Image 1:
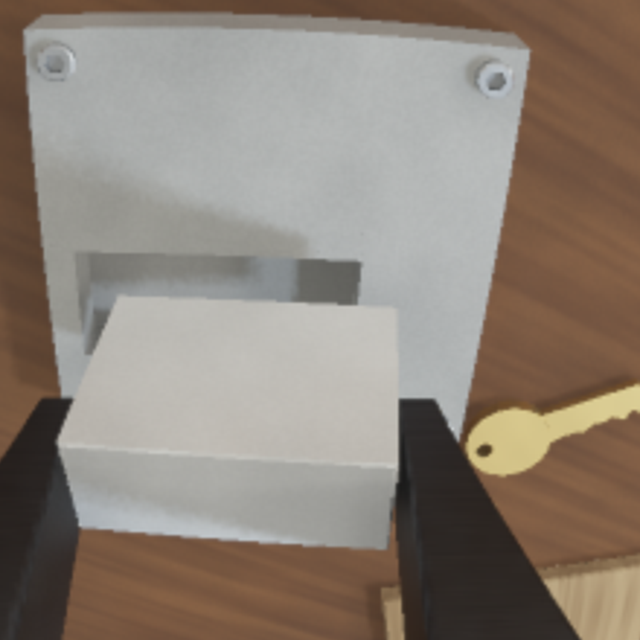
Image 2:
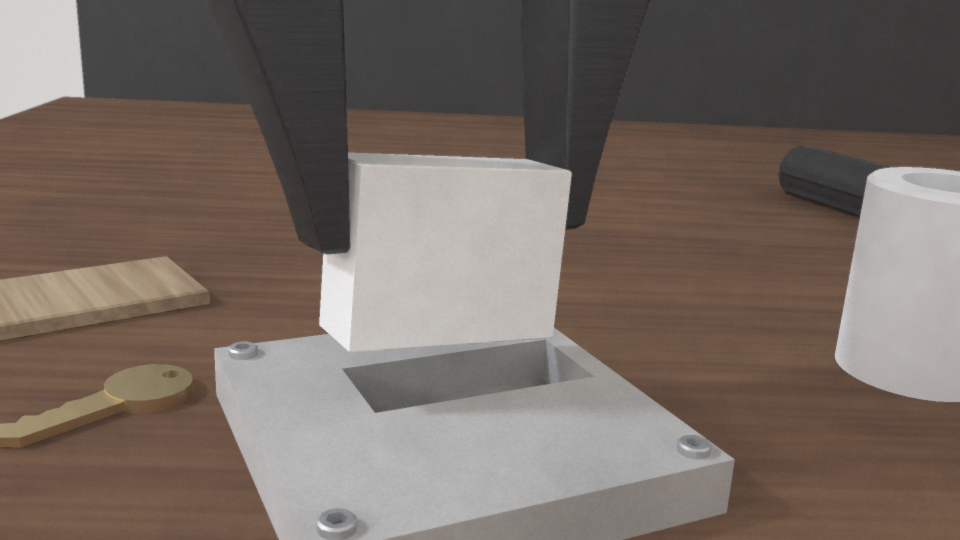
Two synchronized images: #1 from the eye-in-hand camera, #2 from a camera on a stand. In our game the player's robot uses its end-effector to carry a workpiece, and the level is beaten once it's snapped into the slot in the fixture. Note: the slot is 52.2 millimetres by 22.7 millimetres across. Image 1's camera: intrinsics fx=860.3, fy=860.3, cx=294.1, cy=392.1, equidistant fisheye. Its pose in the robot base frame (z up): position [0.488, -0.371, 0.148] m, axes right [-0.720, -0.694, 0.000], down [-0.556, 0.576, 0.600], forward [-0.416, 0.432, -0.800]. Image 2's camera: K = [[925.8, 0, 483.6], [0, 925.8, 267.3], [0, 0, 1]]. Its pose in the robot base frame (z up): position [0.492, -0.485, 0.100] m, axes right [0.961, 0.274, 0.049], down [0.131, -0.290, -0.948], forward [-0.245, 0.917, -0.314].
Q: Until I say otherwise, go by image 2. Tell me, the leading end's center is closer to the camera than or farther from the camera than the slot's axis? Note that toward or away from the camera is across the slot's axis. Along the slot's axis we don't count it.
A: Closer
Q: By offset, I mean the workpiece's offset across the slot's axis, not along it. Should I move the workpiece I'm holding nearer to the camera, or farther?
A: I should move it farther.
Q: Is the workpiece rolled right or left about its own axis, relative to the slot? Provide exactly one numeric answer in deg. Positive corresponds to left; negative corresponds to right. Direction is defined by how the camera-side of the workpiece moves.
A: -3
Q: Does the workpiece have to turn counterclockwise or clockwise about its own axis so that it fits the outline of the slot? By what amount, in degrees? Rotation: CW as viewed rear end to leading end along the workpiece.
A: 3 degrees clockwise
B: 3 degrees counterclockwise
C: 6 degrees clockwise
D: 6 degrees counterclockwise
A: A
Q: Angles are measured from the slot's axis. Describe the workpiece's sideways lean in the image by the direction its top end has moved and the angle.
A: Right, 3°
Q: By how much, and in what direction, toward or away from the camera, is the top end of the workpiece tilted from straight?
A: 6° away from the camera
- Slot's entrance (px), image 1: (216, 309)
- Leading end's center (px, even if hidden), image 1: (257, 342)
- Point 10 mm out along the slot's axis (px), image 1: (212, 338)
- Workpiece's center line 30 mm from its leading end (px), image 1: (233, 464)
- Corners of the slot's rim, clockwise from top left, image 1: (73, 251), (362, 261), (351, 364), (84, 354)
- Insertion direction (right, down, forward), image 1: [0.00, -0.60, 0.80]
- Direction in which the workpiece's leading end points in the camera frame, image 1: [0.09, -0.65, 0.76]
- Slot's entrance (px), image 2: (468, 372)
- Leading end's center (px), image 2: (438, 332)
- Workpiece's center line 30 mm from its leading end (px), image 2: (449, 196)
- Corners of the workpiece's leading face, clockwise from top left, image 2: (321, 327), (510, 316), (549, 338), (350, 352)
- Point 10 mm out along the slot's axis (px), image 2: (470, 331)
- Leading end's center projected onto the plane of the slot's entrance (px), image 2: (436, 377)
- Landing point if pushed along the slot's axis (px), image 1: (259, 310)
